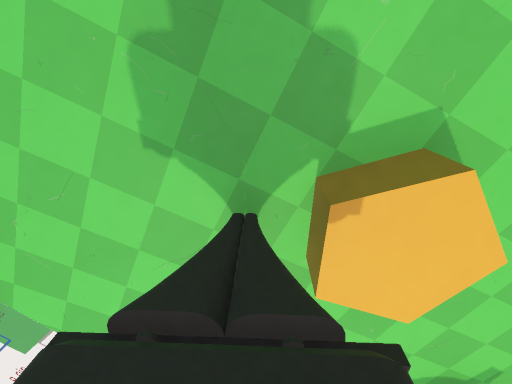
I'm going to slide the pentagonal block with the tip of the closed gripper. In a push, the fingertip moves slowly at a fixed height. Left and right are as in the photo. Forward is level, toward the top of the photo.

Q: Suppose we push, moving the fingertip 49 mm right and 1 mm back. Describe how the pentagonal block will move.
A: It slides along with almost no turn.

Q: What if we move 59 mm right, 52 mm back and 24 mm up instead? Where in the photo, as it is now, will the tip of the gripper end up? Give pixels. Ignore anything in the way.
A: (358, 336)
